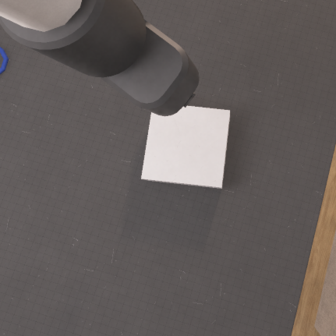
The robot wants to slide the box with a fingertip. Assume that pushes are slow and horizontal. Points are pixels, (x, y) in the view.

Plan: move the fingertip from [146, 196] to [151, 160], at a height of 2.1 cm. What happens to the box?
It slides, and turns clockwise by about 20° (seen from above).
